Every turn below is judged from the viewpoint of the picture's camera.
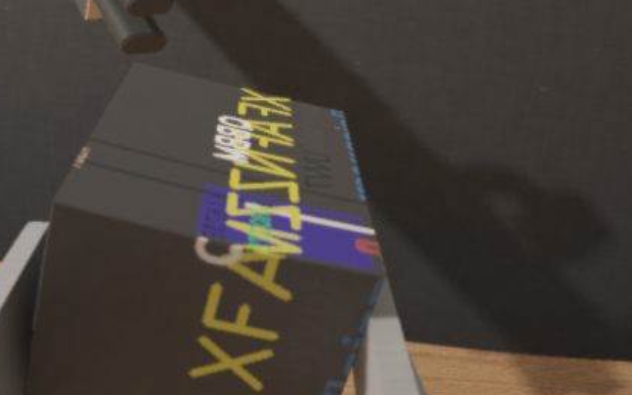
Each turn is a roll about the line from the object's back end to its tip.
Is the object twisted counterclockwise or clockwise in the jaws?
Clockwise
